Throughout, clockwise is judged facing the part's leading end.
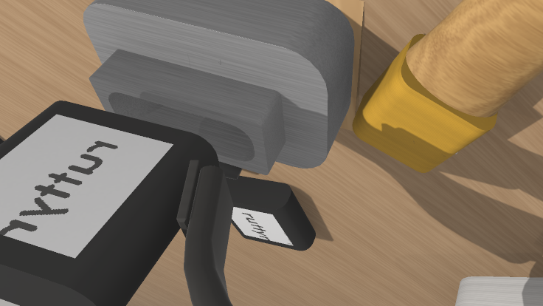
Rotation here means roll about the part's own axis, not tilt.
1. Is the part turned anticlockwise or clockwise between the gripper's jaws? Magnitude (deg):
3° anticlockwise
